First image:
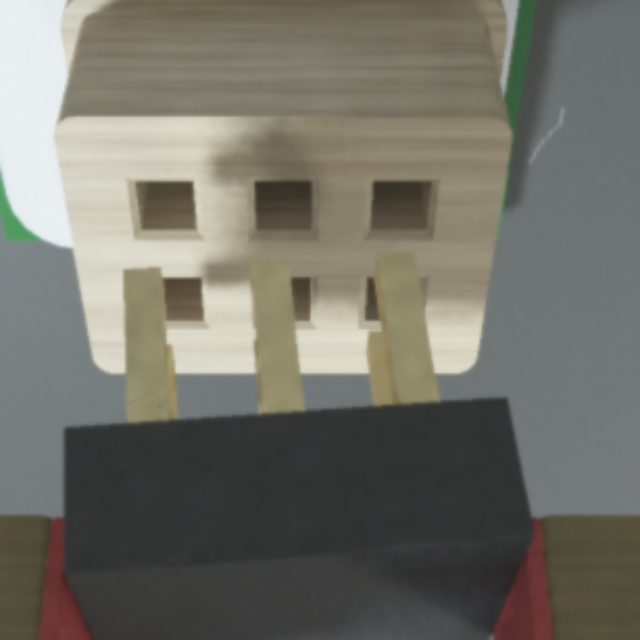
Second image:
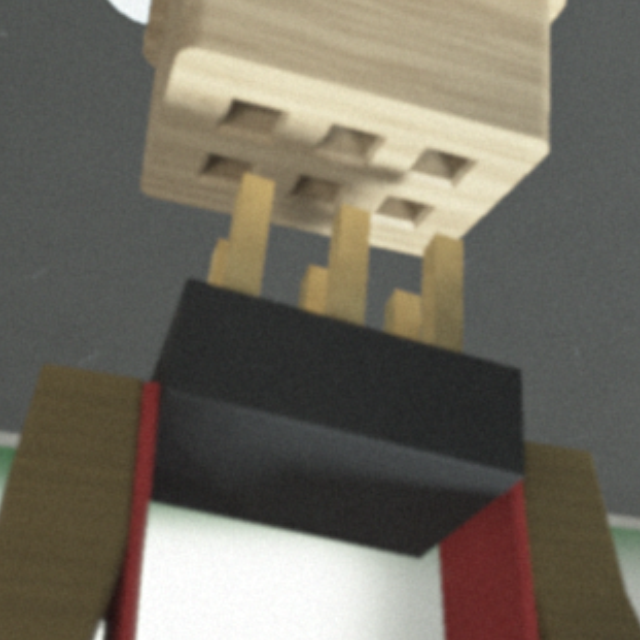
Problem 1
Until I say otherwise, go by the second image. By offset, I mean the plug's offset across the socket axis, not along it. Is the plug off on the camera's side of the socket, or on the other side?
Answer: the other side

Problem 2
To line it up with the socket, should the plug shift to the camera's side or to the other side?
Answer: the camera's side

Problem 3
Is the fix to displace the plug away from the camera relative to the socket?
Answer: No

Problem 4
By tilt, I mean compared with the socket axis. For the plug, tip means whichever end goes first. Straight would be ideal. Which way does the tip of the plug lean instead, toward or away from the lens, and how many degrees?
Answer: Away from the lens, 14°

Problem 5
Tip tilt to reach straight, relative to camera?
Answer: 14° toward the camera.

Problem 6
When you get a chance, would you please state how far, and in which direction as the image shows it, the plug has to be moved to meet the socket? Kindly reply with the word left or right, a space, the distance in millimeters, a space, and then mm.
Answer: left 1.0 mm

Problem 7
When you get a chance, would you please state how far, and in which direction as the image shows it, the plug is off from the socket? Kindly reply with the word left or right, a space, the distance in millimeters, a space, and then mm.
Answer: right 1.0 mm
